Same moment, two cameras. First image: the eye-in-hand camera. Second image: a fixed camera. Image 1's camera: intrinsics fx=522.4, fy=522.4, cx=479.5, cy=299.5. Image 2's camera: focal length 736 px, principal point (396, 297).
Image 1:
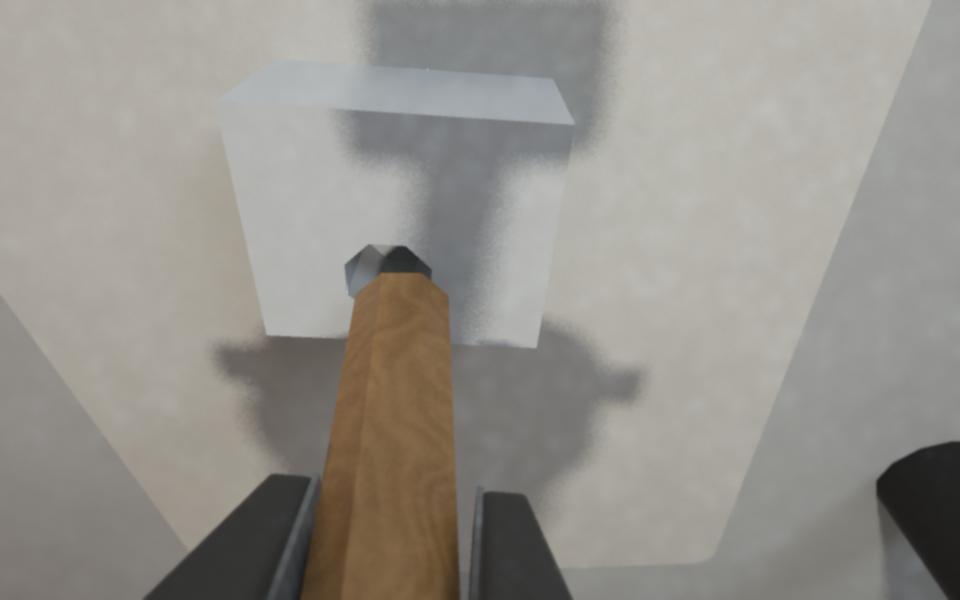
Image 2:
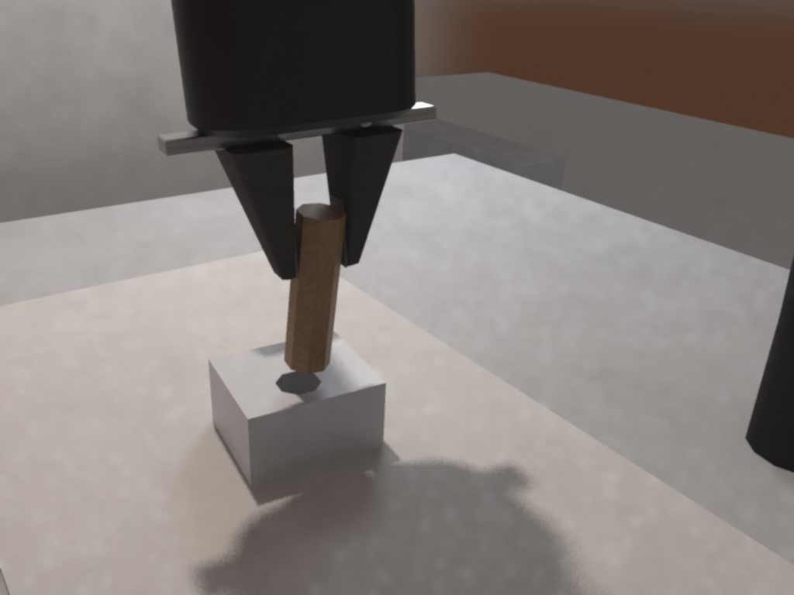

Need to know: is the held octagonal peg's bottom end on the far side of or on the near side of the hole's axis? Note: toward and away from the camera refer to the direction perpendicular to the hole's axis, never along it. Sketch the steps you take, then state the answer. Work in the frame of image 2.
Image 2: tip at (307, 361), hole at (298, 382)
Image 1: tip at (402, 309), hole at (388, 281)
Let g be the gap along the axis, d the offset away from image 2's camera, and s the offset to the right in image 2
s ≈ 4.0 mm
In image 2 it looks 9.3 mm out along the axis: 0.85 g + 0.53 d = 9.3
In image 1 it looks 5.0 mm out along the axis: 0.58 g - 0.81 d + 0.14 s = 5.0
Solving: g = 9.9 mm, d = 1.6 mm
Answer: far side
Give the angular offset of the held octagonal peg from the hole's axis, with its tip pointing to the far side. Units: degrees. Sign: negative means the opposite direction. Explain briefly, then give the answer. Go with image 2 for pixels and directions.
Tip at (307, 361)
50 mm back along its center line: (316, 261)
If it were straight, that would be at (306, 260)
The difference has a component of 1.0 px to the near side
At about 0.91 px/mm, that's 1.0 / 0.91 = 1.1 mm
Its rear end leans asin(1.1 / 50) = 1° that way, so its tip points to the far side
Answer: 1
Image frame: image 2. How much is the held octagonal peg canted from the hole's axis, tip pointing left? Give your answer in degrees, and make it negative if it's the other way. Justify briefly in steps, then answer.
Tip at (307, 361)
50 mm back along its center line: (316, 261)
If it were straight, that would be at (306, 260)
The difference has a component of 10.1 px right
At about 2.36 px/mm, that's 10.1 / 2.36 = 4.3 mm
Its rear end leans asin(4.3 / 50) = 5° that way, so its tip points left
Answer: 5
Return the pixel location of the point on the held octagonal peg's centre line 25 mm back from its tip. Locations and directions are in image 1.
(396, 401)
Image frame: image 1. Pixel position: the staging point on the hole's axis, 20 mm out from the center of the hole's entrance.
(375, 338)
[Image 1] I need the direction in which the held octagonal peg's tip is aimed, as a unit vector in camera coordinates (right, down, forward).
[-0.07, -0.63, 0.77]
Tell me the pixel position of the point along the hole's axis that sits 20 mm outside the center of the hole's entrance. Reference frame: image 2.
(297, 344)
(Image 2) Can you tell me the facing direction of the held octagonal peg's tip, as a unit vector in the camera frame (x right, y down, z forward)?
[-0.13, 0.89, 0.44]
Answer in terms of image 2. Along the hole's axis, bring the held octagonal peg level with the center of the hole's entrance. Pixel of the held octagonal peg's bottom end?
(307, 380)
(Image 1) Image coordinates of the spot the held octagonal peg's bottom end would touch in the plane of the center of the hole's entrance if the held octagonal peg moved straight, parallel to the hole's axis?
(407, 283)
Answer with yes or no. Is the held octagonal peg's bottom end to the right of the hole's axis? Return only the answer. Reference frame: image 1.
yes
